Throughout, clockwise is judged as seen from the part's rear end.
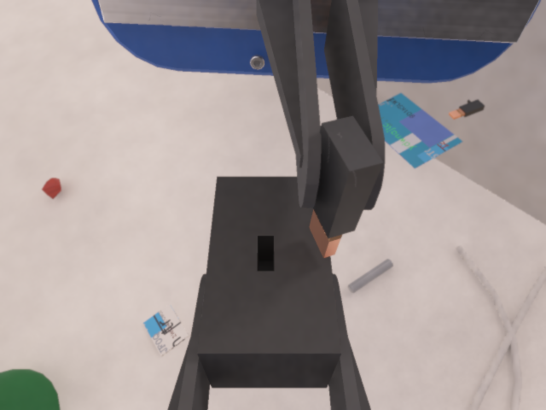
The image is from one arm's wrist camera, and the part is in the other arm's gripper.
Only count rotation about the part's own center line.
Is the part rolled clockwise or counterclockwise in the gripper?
Counterclockwise
